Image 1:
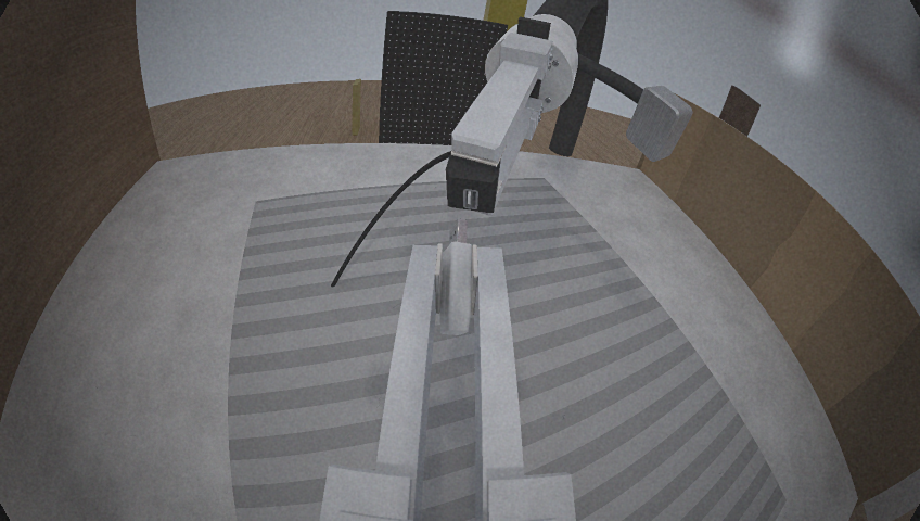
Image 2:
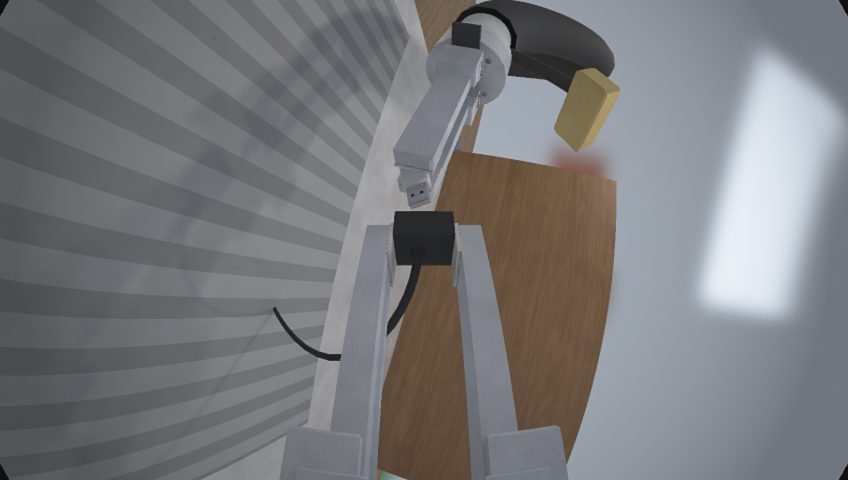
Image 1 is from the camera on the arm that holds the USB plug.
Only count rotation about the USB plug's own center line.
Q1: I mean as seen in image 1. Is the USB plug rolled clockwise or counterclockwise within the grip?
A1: Clockwise
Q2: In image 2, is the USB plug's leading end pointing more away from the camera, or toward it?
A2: Toward
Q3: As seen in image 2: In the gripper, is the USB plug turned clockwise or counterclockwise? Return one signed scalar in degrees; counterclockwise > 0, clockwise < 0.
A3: +19
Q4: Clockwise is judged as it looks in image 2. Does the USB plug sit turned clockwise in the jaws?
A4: No
